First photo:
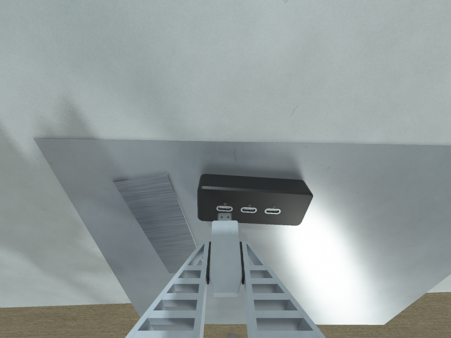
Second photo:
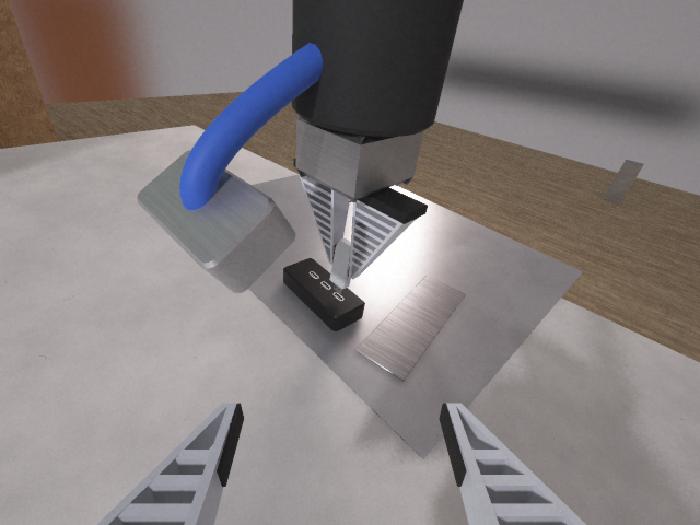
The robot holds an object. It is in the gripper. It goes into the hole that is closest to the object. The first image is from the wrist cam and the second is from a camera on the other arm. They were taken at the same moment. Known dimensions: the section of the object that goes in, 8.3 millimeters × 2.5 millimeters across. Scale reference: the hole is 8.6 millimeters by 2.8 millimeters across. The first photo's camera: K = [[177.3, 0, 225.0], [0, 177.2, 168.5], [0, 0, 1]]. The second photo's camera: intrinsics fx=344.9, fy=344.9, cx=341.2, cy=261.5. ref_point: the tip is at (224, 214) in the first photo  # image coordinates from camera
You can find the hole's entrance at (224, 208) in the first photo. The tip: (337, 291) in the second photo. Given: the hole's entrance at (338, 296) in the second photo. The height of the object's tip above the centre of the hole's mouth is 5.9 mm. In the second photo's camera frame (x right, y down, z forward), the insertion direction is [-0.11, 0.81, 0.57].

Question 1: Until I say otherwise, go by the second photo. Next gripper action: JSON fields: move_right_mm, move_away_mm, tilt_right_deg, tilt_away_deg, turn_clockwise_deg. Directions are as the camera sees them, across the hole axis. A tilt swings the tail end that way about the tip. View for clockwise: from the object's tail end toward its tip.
{"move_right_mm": 1.1, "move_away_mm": 1.0, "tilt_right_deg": -3, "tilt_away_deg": -5, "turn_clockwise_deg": 4}
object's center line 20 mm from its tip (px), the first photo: (225, 246)
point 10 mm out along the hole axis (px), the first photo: (224, 221)
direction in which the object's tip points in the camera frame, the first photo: [-0.01, -0.61, 0.79]
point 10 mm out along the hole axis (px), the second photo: (339, 286)
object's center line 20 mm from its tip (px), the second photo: (342, 268)
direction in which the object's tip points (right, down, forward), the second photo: [-0.17, 0.85, 0.51]
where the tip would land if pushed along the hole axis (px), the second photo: (337, 297)
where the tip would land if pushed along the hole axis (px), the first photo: (224, 206)
